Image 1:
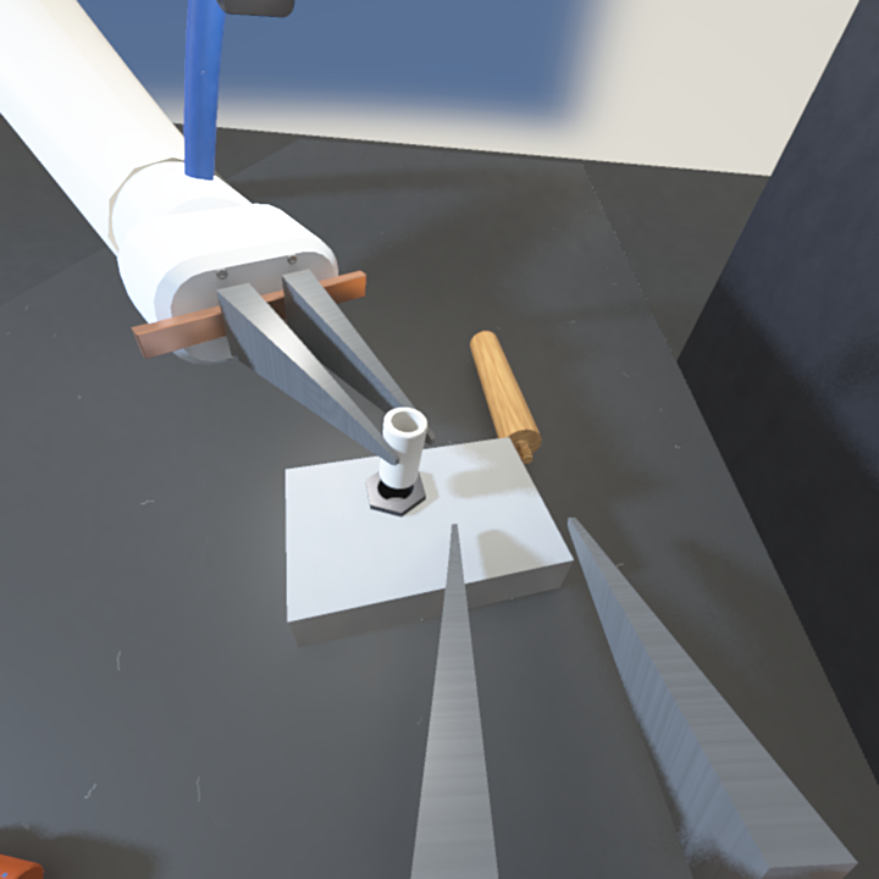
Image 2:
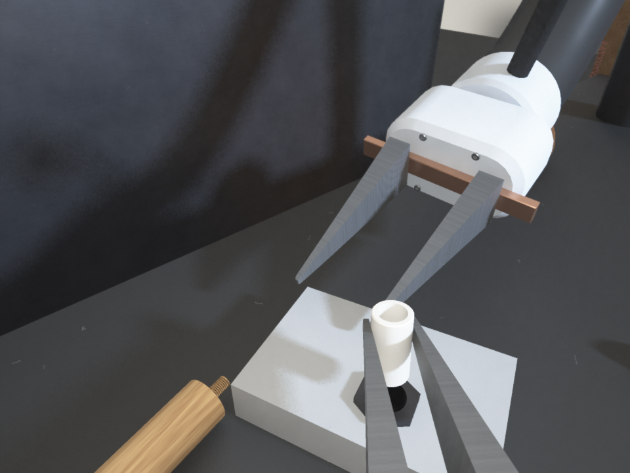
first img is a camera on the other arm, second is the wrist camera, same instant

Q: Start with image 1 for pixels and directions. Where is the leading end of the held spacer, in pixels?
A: (398, 472)
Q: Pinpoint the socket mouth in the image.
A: (395, 487)
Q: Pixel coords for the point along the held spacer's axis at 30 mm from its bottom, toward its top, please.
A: (405, 423)
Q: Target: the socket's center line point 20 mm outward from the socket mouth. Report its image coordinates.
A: (394, 456)
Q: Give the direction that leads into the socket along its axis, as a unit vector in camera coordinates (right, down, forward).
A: [-0.05, 0.72, 0.69]
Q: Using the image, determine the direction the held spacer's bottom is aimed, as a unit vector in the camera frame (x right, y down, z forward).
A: [-0.16, 0.68, 0.72]
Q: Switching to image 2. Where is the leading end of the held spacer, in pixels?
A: (389, 371)
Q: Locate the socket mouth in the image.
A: (387, 395)
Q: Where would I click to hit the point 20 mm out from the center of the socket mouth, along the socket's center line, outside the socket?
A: (392, 364)
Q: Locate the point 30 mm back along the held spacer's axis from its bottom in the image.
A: (392, 314)
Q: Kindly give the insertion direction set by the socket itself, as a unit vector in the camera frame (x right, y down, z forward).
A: [-0.01, 0.82, 0.57]
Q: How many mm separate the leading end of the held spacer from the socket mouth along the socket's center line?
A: 12.0 mm
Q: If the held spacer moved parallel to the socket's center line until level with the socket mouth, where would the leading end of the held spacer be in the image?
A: (386, 389)
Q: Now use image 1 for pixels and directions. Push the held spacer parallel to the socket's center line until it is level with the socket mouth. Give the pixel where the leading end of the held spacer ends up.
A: (399, 490)
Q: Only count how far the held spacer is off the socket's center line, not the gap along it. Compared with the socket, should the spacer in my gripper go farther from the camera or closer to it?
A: It should go farther from the camera.
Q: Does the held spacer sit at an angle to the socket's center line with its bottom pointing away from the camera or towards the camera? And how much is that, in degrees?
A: Away, 3°
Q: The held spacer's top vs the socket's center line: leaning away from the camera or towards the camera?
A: Towards
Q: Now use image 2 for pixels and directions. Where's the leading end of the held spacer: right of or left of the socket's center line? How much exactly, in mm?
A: Left, 0.7 mm
